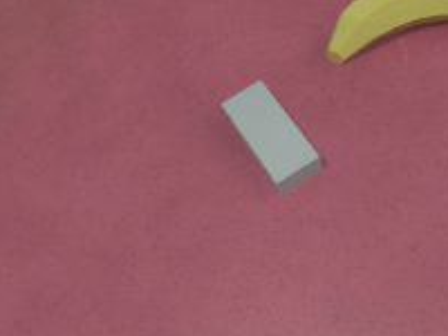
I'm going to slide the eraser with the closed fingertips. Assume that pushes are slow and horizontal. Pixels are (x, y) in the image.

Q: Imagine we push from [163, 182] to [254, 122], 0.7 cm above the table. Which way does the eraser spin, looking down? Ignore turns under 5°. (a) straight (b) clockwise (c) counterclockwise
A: b
